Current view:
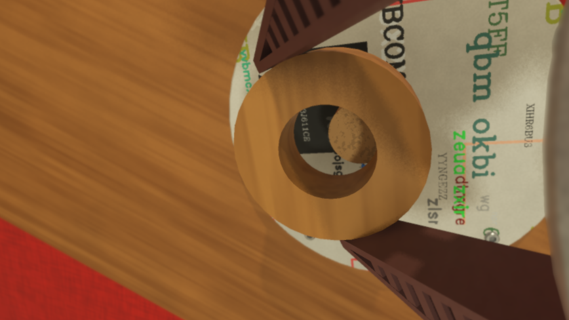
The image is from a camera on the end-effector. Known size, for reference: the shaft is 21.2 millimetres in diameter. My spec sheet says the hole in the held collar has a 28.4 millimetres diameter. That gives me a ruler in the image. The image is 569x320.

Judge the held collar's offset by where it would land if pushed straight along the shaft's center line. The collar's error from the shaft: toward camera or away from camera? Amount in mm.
Away from camera, 3 mm.

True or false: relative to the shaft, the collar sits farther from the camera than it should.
True

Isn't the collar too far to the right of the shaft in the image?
No

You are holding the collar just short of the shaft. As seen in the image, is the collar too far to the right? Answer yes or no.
No

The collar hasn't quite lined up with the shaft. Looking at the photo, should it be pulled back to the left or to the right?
It should be pulled back to the right.
